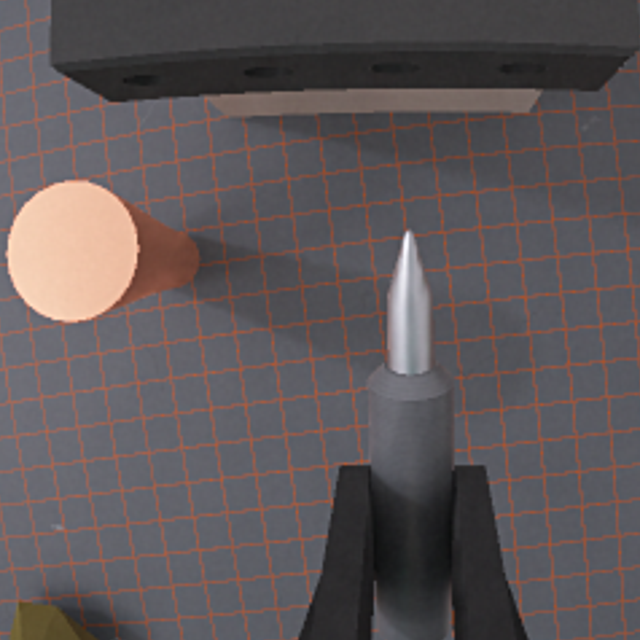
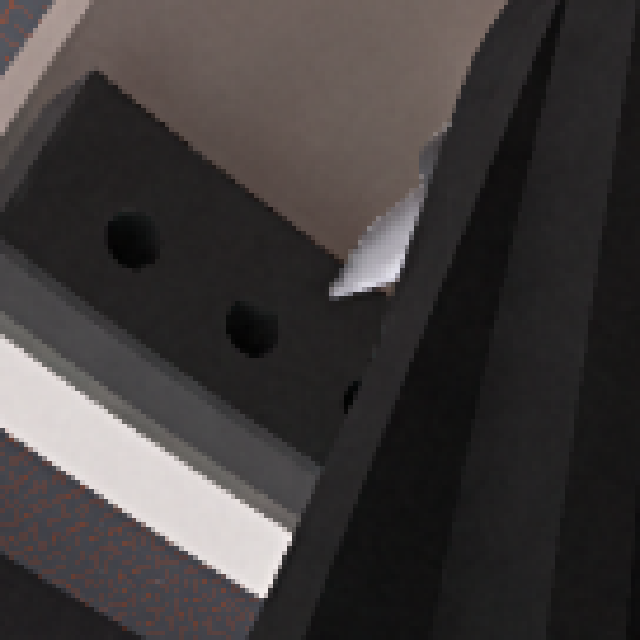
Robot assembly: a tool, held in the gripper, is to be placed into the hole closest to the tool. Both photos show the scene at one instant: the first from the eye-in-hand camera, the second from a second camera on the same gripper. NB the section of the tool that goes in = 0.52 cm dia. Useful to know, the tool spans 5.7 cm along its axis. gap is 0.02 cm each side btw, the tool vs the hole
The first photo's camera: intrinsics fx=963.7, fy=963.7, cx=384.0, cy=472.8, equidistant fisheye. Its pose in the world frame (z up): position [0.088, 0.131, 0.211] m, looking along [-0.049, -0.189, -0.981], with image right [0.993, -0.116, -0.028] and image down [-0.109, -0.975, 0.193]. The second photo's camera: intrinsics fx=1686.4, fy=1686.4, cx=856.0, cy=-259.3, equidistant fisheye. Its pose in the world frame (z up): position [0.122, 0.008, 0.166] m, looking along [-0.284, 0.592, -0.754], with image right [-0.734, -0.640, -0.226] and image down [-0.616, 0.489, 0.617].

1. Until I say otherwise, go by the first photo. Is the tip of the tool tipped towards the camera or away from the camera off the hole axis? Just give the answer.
towards
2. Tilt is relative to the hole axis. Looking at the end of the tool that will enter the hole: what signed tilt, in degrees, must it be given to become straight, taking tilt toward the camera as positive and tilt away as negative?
-20°
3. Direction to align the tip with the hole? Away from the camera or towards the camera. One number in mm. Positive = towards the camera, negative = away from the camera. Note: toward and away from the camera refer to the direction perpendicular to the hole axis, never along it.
-1.1
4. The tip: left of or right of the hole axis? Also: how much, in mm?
right, 1.3 mm
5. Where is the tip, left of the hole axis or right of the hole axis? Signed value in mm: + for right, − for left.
1.3
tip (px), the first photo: (409, 231)
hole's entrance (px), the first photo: (394, 68)
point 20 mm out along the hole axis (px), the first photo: (396, 245)
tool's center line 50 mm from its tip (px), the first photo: (413, 595)
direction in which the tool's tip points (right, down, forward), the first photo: [-0.02, -0.85, -0.52]
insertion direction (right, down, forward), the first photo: [-0.01, -0.98, -0.19]
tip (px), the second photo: (332, 294)
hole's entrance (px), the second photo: (252, 327)
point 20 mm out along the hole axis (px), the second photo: (358, 289)
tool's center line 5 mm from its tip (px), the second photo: (367, 267)
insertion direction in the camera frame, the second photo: [-0.71, 0.42, 0.56]
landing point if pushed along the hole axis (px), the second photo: (236, 328)
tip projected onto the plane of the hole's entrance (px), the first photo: (407, 66)
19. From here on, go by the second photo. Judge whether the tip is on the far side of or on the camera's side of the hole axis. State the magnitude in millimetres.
camera's side, 1.7 mm
